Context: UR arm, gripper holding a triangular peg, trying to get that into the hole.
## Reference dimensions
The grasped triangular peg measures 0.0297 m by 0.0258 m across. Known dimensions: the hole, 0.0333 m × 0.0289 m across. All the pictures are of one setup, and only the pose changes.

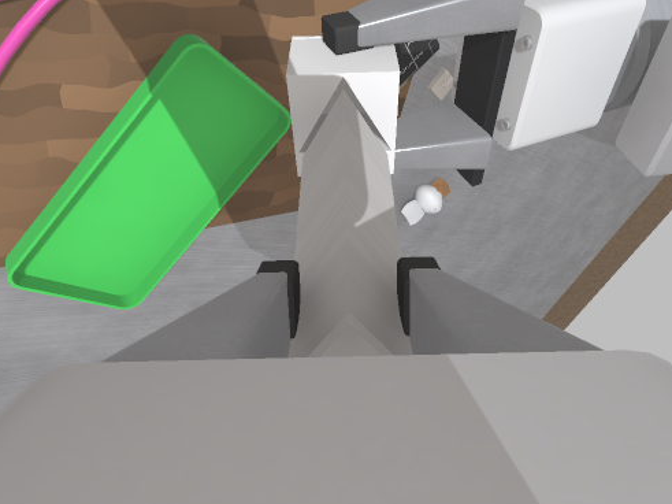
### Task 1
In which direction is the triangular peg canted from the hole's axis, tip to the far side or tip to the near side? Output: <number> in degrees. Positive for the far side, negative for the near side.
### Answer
0.0
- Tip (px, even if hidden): (344, 132)
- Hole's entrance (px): (344, 128)
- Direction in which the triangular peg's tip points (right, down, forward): [-0.01, -0.69, 0.72]
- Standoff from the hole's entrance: 2 mm

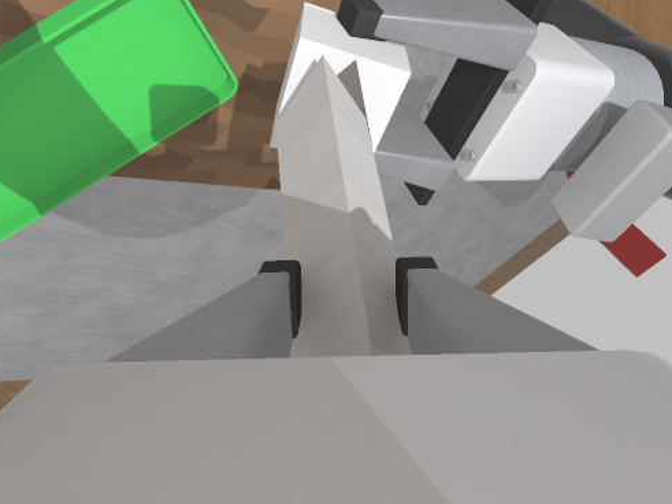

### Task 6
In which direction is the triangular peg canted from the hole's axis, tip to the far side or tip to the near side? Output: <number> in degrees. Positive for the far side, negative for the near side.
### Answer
-13.1
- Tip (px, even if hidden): (321, 98)
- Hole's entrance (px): (336, 112)
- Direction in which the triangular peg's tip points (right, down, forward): [-0.13, -0.83, 0.54]
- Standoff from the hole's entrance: 3 mm

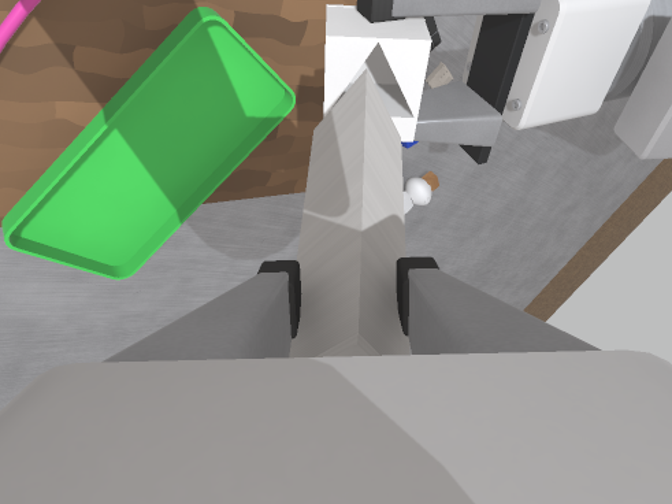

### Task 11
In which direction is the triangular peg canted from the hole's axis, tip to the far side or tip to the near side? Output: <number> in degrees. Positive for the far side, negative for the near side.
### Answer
-7.4
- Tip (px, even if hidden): (360, 111)
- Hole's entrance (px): (373, 93)
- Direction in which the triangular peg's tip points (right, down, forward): [0.05, -0.78, 0.62]
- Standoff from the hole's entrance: 21 mm

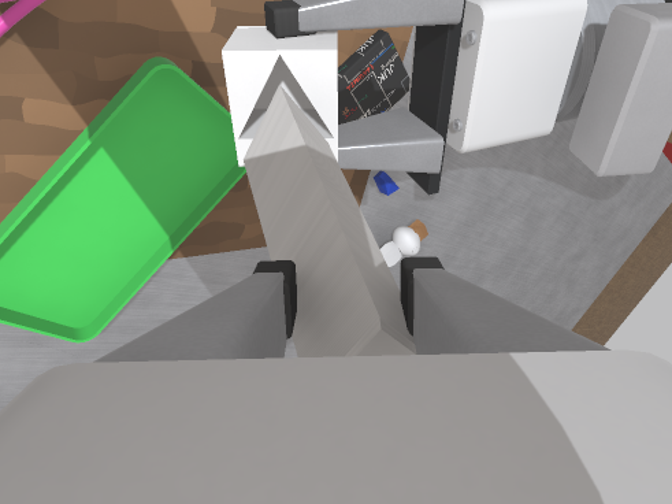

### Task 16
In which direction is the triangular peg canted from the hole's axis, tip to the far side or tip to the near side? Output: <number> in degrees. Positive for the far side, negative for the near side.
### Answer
-6.2
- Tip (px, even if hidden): (283, 128)
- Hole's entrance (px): (284, 112)
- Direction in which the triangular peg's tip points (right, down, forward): [-0.31, -0.70, 0.65]
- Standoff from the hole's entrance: 5 mm

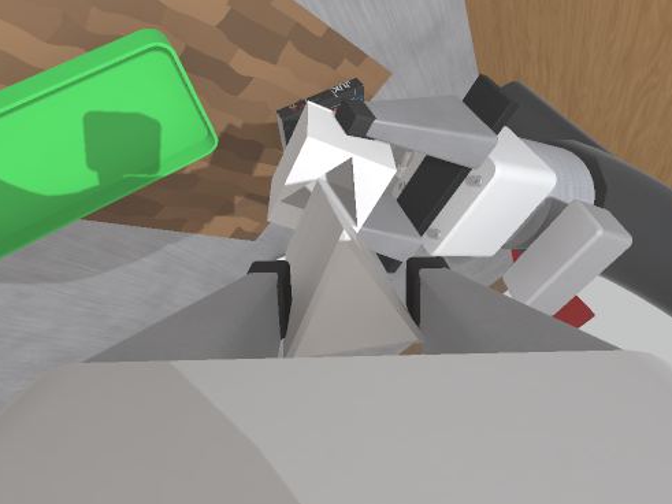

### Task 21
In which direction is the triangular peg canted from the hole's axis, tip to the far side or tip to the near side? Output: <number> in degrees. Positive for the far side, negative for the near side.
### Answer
27.2
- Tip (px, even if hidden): (322, 224)
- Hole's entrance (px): (329, 196)
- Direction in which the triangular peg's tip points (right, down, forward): [-0.11, -0.19, 0.97]
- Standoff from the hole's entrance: 9 mm

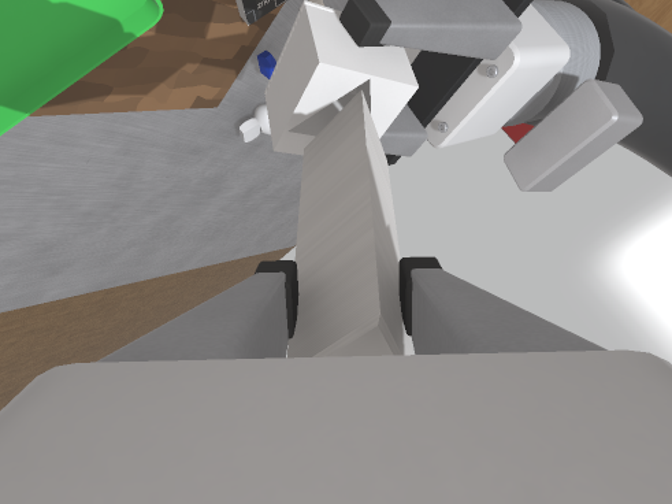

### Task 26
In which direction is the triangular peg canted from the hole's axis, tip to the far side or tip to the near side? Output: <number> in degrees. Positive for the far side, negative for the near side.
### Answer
18.1
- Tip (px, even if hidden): (350, 132)
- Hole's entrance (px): (343, 120)
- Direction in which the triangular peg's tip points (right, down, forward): [-0.01, -0.69, 0.72]
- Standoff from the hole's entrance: 4 mm

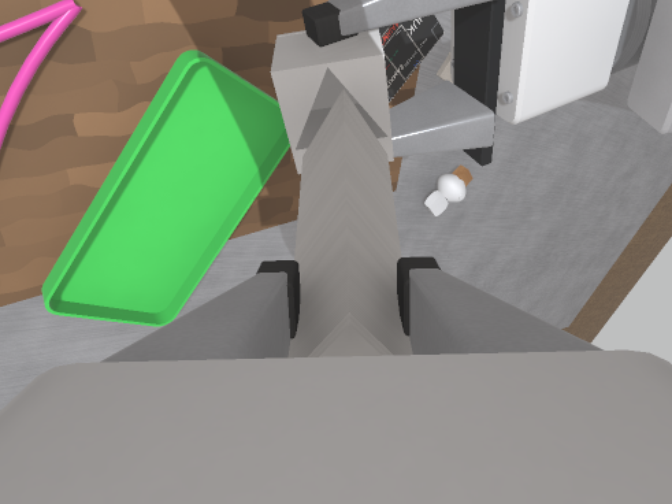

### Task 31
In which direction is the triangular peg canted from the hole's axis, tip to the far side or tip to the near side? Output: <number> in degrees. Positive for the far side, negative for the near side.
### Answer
-0.4
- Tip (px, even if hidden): (344, 132)
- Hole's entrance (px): (337, 120)
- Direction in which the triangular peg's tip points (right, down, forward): [-0.01, -0.69, 0.72]
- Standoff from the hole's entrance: 3 mm

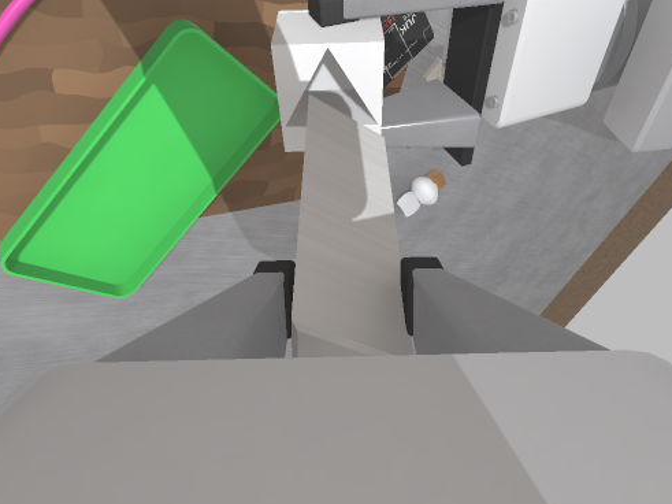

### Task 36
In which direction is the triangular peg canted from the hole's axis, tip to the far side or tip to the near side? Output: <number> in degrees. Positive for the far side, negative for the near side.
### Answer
0.0
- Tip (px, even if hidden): (333, 132)
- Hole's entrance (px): (330, 101)
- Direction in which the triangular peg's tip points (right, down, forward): [-0.01, -0.69, 0.72]
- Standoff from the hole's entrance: 9 mm
